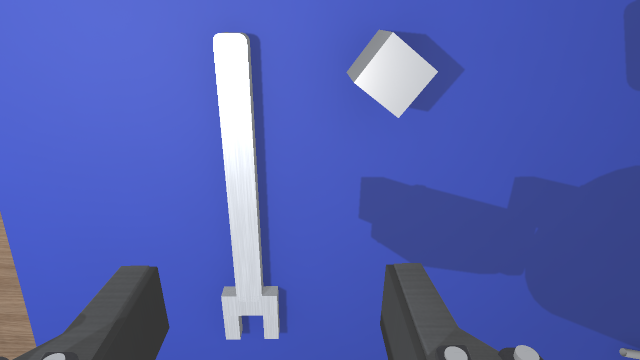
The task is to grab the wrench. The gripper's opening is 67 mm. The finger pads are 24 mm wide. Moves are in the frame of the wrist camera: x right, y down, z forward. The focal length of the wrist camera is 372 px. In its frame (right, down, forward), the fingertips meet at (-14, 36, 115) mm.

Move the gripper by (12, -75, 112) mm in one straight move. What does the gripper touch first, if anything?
The solid steel block

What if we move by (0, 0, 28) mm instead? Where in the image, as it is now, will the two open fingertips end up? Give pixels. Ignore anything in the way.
(194, 274) and (369, 272)

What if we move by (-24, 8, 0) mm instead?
(86, 322) and (305, 319)

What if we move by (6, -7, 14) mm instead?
(200, 264) and (394, 262)

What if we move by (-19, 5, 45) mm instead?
(163, 276) and (320, 274)
